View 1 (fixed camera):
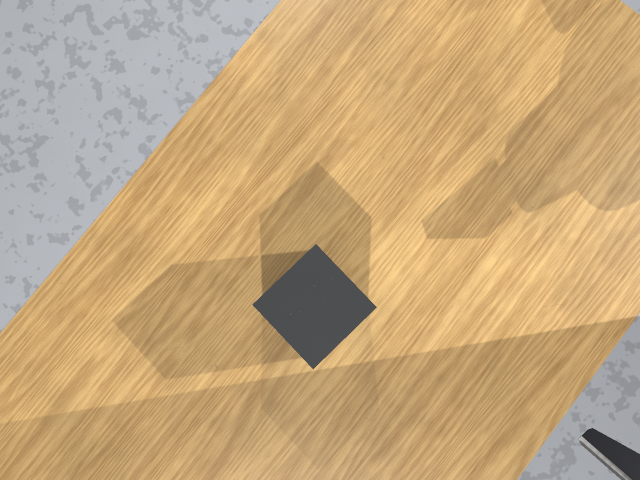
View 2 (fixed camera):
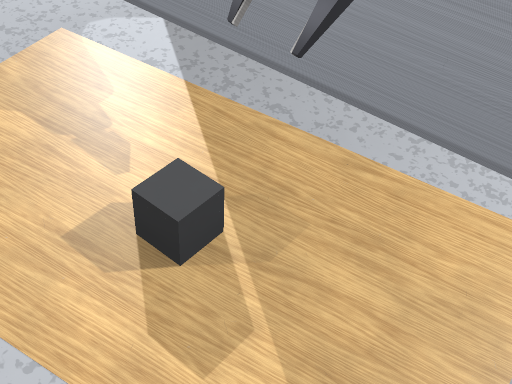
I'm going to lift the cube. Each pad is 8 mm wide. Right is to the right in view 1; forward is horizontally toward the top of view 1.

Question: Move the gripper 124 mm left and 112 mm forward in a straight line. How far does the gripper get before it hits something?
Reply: All the way
